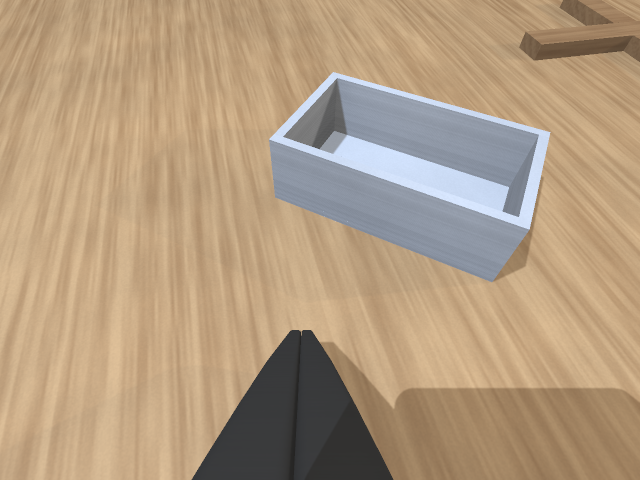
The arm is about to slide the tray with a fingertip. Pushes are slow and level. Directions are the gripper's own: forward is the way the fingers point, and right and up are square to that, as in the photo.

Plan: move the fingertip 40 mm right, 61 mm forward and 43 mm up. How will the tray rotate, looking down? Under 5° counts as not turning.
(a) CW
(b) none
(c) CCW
b

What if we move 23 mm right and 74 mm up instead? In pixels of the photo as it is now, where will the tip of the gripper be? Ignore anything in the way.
(389, 102)

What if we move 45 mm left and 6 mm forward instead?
(164, 340)
